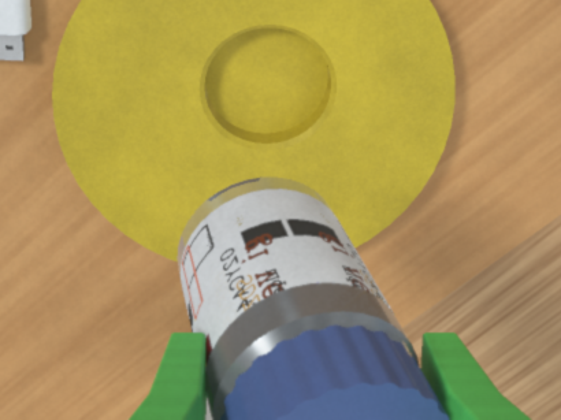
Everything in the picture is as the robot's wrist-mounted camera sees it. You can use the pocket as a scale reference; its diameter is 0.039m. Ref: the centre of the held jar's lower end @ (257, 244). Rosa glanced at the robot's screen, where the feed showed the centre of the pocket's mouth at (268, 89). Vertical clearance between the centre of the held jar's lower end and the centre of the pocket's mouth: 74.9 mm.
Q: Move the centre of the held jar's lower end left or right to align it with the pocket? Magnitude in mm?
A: Right, 6.8 mm
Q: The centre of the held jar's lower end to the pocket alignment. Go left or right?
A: Right
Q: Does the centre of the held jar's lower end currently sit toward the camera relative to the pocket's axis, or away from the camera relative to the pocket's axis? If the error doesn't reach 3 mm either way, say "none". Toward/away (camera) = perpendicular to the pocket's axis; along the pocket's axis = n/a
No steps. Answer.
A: none
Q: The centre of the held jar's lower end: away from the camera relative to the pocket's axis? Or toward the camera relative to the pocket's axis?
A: Away
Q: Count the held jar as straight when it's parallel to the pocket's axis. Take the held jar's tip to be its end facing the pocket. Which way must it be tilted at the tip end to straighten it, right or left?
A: right
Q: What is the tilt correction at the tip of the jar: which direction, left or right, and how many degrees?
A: Right, 11°
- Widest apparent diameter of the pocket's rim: 127 px
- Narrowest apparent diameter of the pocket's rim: 115 px
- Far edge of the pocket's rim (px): (273, 145)
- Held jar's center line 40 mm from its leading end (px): (311, 379)
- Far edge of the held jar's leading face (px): (263, 300)
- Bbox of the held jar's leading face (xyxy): [185, 181, 326, 302]
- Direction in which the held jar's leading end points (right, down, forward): [-0.20, -0.39, 0.90]
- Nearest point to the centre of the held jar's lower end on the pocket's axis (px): (287, 231)
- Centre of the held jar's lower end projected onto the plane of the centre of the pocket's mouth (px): (246, 99)
